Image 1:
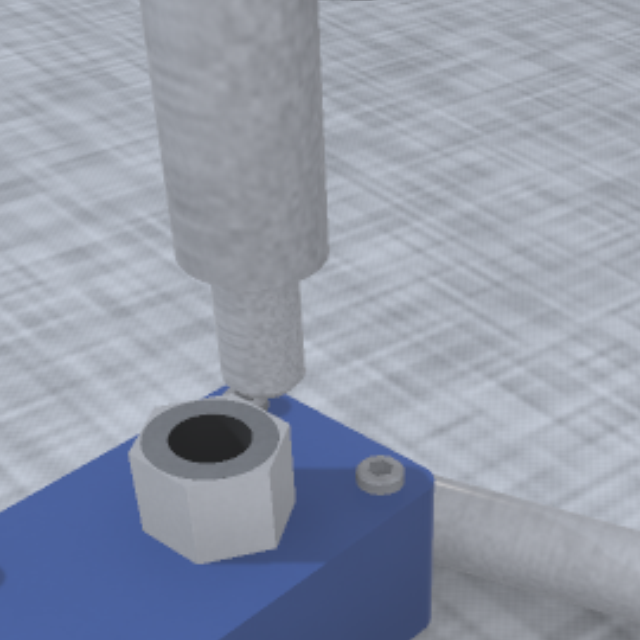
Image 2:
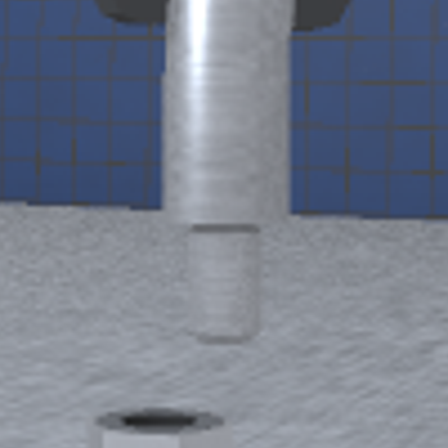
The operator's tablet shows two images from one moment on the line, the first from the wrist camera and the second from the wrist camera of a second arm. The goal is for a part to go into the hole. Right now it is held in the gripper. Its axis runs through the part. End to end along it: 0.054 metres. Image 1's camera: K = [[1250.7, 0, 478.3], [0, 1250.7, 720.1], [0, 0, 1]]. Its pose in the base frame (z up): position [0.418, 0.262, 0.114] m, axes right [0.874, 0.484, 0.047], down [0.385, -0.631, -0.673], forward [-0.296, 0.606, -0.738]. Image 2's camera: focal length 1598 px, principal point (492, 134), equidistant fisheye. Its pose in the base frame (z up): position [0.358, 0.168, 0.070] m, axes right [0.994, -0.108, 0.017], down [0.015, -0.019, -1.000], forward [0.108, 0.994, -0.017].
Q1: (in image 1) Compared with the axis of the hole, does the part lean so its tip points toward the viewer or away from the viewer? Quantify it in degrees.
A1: 0°
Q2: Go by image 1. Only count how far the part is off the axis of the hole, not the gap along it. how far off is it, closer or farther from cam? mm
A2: closer, 5 mm
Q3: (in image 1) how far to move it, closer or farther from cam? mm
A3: farther, 5 mm
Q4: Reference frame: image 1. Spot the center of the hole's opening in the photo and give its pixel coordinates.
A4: (210, 438)
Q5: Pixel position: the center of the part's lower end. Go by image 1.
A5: (264, 382)
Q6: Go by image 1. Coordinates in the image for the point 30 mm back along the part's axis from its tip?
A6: (235, 69)
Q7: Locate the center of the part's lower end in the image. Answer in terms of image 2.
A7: (225, 341)
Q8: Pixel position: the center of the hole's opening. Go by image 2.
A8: (159, 421)
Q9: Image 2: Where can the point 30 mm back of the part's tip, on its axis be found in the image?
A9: (226, 78)
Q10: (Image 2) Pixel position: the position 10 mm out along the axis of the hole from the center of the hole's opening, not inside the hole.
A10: (158, 335)
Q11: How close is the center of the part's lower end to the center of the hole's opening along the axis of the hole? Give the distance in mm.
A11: 9 mm
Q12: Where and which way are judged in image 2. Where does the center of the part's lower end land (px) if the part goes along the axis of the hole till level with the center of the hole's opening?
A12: (225, 421)
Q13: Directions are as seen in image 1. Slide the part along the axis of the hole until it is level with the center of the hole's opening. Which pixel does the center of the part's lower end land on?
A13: (271, 459)
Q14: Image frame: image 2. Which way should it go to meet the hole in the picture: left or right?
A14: Left
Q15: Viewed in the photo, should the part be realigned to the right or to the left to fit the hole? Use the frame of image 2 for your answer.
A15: Left
